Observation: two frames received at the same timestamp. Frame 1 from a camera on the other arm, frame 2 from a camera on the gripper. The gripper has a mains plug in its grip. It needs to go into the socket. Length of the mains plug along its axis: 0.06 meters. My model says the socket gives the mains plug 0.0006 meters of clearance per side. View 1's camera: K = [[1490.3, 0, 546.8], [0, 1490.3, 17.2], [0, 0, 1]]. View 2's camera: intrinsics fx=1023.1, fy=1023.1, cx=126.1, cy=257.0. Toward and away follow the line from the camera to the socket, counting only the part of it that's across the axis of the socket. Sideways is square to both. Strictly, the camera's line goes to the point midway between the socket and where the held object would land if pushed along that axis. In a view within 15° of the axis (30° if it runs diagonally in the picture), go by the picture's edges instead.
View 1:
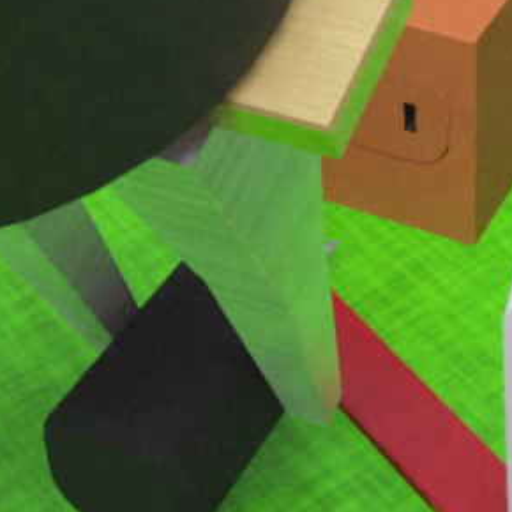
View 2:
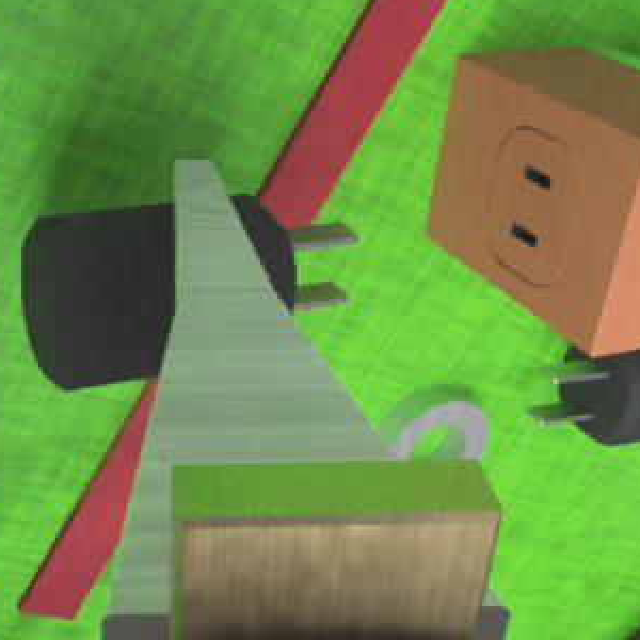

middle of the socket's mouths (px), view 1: (382, 109)
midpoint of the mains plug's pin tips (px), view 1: (305, 241)
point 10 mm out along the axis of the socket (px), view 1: (360, 138)
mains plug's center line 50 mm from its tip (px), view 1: (150, 442)
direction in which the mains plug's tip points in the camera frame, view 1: [0.37, -0.53, 0.76]
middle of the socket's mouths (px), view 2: (530, 206)
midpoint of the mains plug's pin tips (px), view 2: (346, 262)
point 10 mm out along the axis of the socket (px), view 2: (489, 212)
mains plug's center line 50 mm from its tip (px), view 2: (94, 297)
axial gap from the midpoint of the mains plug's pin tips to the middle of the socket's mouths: 43 mm
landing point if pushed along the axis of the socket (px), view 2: (531, 236)
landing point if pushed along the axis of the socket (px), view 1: (406, 109)
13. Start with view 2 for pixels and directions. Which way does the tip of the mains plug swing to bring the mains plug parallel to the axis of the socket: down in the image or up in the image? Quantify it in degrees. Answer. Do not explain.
0 degrees
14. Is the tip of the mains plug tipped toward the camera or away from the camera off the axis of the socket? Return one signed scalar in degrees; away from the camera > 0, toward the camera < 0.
0
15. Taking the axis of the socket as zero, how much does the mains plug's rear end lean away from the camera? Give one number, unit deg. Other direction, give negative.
0
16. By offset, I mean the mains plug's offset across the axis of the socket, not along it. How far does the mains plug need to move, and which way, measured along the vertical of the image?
6 mm toward the top
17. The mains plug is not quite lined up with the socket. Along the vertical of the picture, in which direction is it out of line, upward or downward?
Downward
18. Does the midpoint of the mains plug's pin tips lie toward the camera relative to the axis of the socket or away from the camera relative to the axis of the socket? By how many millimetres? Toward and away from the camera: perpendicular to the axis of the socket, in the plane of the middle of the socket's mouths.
away, 1 mm
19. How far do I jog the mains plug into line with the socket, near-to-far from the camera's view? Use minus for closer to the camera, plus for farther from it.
-1 mm
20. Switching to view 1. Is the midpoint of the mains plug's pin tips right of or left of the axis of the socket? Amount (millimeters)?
right, 4 mm
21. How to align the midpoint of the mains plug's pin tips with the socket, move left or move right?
left
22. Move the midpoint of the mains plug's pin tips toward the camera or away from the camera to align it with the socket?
away
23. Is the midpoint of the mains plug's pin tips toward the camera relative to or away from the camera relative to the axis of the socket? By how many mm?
toward, 5 mm
